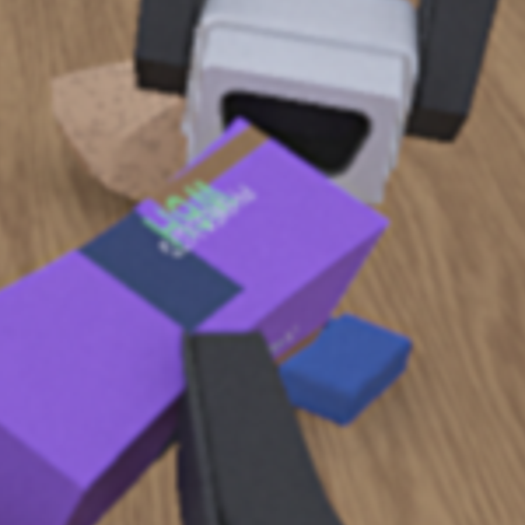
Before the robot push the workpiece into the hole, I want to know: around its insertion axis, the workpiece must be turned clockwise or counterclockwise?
Counterclockwise
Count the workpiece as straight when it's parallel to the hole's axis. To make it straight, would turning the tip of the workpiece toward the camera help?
Yes
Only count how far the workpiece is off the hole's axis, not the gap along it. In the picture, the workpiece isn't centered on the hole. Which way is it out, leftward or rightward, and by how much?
Rightward, 3.5 mm
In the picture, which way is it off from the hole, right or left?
right
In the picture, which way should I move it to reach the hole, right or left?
left
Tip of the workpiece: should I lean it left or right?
Left.
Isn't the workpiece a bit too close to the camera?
No
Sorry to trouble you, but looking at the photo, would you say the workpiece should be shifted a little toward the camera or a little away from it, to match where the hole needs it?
toward
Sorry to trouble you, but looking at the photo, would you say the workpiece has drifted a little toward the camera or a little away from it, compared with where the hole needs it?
away
